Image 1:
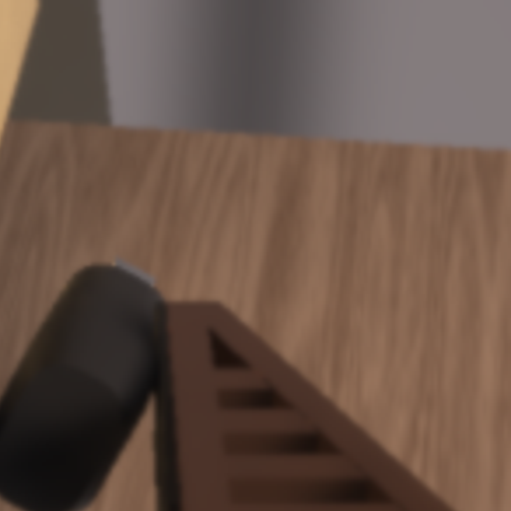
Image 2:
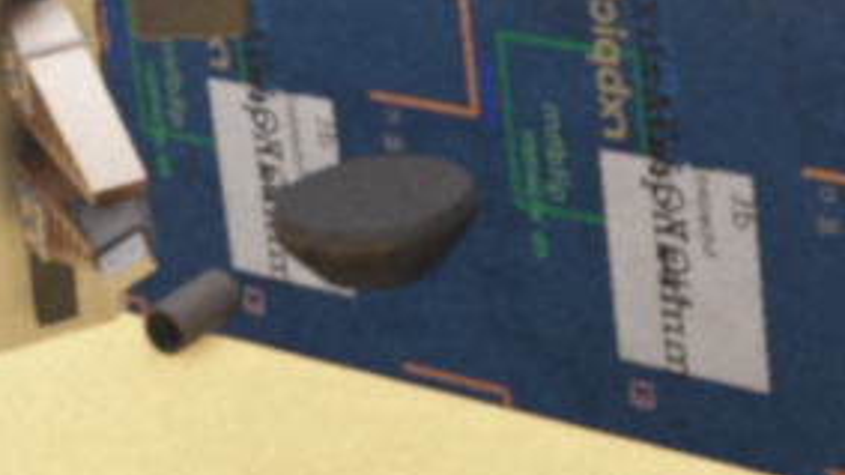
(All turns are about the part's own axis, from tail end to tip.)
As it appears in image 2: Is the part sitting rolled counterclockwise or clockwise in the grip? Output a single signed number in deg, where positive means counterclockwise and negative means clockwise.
28
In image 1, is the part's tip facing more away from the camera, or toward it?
Away
